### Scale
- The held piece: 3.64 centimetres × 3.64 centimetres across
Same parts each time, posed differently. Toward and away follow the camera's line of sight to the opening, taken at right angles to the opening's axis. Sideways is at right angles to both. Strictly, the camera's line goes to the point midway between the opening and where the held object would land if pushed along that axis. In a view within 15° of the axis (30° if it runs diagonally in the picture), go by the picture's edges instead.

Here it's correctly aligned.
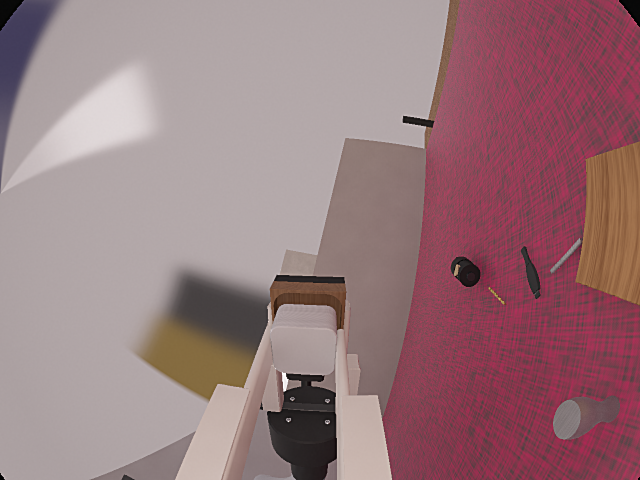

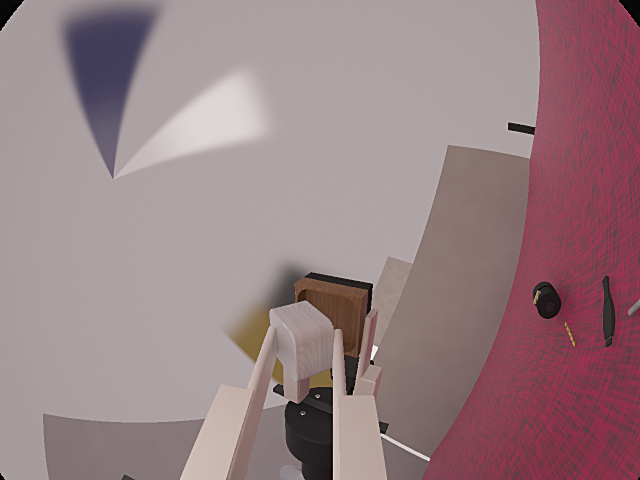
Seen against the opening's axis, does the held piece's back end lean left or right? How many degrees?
26° left
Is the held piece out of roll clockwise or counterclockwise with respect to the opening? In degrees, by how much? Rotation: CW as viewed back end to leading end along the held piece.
0°
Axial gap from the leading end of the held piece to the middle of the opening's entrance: 15.4 mm

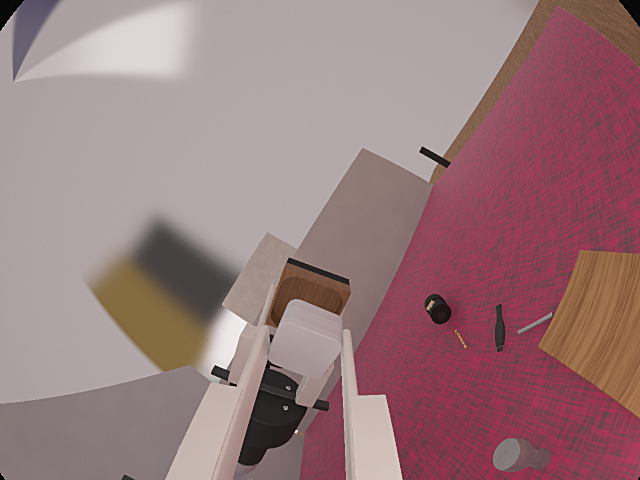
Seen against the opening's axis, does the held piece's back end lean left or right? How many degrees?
4° left
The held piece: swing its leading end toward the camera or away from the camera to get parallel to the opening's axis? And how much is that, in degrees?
3° away
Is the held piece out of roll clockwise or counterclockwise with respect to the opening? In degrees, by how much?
2° clockwise
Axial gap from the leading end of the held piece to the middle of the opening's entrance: 17.9 mm

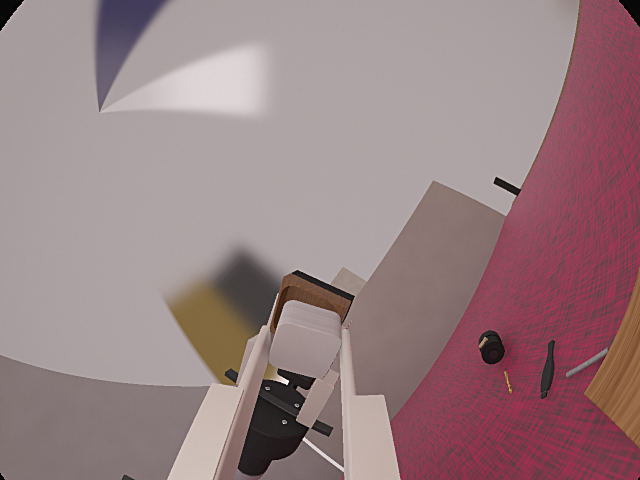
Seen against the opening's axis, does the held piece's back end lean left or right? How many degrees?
20° right
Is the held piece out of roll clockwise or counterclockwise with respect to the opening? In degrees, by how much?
1° clockwise
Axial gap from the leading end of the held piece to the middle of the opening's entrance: 12.1 mm

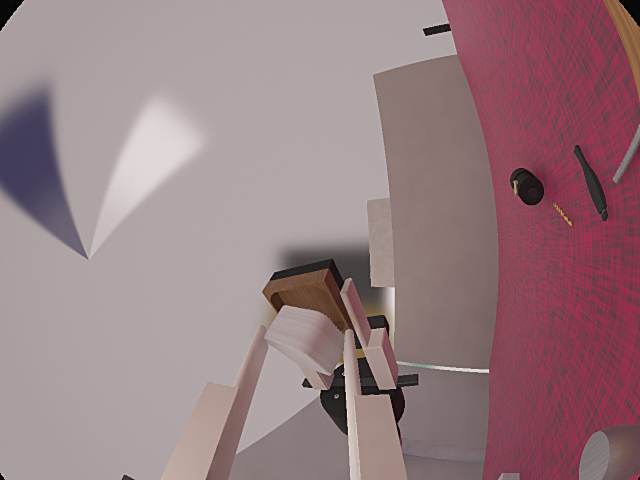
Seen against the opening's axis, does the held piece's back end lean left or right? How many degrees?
8° left
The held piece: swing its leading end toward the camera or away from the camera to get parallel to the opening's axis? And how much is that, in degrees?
19° away
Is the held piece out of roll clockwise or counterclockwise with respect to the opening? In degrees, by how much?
1° counterclockwise
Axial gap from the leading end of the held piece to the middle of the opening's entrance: 11.6 mm

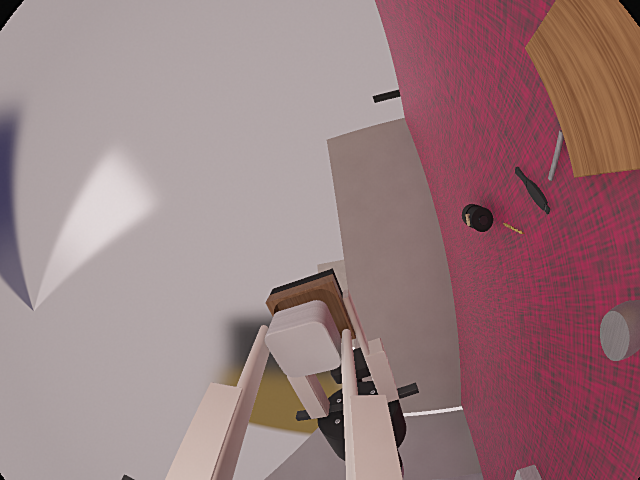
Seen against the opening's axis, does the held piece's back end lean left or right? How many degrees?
0°
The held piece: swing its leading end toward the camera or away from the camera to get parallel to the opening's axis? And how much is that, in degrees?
0°
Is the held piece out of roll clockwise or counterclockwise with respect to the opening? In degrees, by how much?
0°
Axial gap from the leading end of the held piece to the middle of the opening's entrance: 10.1 mm

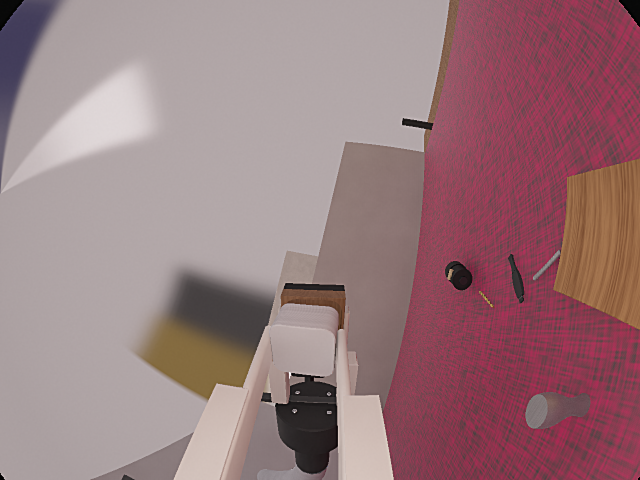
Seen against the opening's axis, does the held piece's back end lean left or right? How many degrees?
6° left
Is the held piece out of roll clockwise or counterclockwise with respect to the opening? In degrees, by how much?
1° counterclockwise
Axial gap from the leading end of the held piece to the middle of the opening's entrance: 28.8 mm
